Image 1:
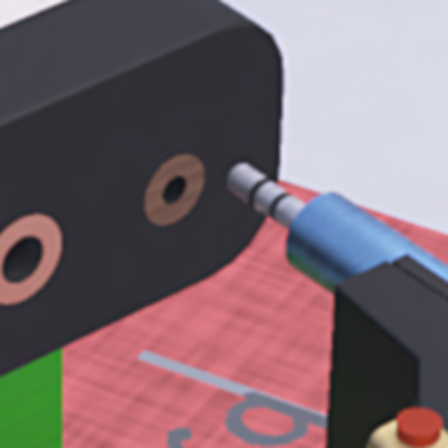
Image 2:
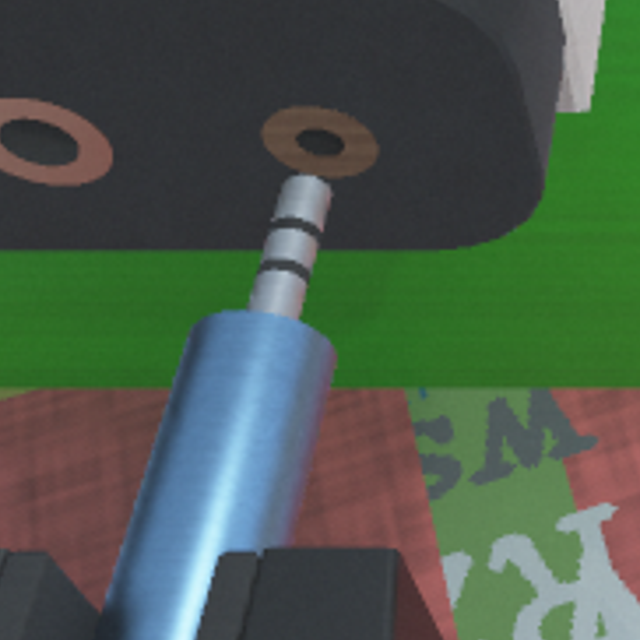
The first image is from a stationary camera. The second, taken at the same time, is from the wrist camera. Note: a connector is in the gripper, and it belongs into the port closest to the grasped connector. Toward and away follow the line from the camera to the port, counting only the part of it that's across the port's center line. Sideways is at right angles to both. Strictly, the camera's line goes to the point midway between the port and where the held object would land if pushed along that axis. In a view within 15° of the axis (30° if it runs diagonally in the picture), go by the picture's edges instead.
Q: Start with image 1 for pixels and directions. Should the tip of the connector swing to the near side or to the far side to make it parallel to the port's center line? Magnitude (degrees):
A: 0°
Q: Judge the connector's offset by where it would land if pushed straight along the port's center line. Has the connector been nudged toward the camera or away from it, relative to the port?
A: Toward it
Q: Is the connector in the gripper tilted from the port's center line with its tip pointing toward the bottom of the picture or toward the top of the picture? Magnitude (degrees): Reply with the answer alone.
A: 0°
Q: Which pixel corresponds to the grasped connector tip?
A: (235, 176)
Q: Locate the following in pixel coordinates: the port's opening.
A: (174, 189)
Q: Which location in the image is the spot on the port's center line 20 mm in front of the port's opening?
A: (288, 268)
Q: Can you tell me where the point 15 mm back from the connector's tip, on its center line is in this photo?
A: (323, 235)
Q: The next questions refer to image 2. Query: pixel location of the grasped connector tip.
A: (308, 184)
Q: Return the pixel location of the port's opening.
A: (320, 142)
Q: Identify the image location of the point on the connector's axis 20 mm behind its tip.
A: (241, 428)
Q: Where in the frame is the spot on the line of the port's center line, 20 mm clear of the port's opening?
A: (259, 362)
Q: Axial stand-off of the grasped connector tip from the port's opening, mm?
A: 8.1 mm
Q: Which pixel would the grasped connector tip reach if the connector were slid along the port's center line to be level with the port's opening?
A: (332, 100)
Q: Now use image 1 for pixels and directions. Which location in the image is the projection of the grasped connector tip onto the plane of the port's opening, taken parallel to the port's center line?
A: (190, 145)
